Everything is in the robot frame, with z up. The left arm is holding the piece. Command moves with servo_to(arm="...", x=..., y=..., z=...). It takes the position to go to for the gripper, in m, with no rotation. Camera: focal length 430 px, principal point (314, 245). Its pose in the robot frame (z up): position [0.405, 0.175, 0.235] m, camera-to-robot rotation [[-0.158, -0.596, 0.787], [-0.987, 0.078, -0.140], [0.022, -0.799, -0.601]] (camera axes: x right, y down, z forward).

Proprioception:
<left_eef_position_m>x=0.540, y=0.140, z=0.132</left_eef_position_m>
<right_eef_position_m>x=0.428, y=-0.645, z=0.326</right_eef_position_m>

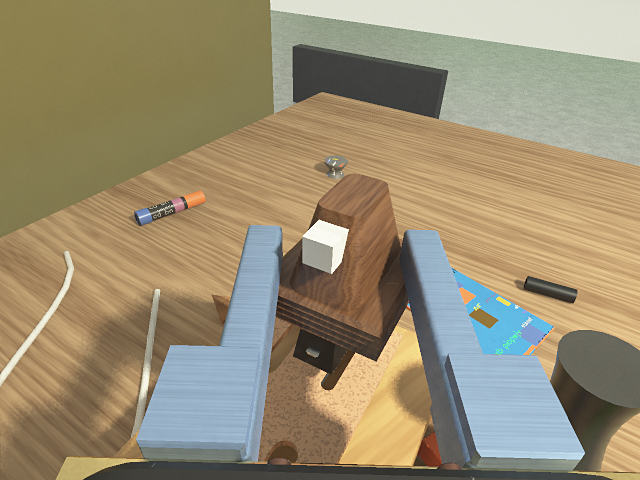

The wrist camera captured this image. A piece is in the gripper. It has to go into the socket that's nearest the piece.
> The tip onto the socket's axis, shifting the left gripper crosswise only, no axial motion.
servo_to(arm="left", x=0.540, y=0.140, z=0.132)
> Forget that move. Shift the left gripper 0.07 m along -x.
servo_to(arm="left", x=0.470, y=0.140, z=0.132)
